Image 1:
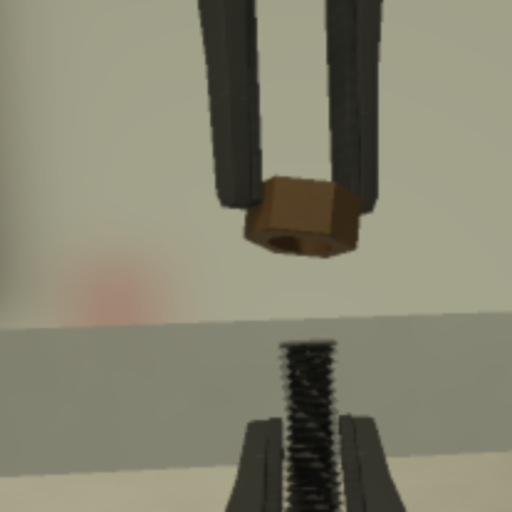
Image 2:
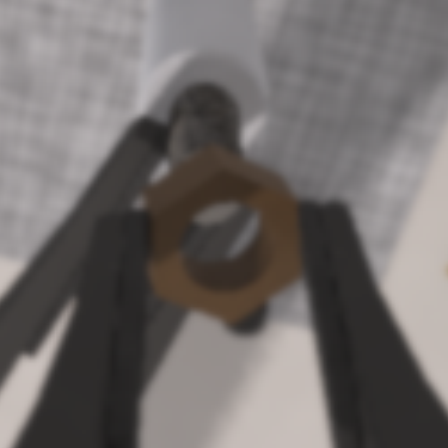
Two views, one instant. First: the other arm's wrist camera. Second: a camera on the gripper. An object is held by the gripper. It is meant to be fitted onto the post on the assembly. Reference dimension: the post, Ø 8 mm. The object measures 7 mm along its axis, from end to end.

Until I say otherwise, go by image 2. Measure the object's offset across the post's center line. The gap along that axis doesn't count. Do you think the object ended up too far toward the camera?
Yes

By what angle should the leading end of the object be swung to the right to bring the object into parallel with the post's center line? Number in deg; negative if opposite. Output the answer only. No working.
9.5

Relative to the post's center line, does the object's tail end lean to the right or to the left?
right
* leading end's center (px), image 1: (299, 245)
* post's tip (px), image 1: (307, 341)
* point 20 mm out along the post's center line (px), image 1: (301, 183)
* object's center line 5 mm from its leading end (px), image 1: (303, 207)
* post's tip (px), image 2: (206, 188)
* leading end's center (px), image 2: (213, 219)
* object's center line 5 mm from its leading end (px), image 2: (223, 240)
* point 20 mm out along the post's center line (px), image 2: (209, 274)
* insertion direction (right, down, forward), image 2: [-0.05, -0.39, 0.92]
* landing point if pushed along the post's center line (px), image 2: (211, 169)
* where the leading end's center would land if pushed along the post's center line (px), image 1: (303, 342)
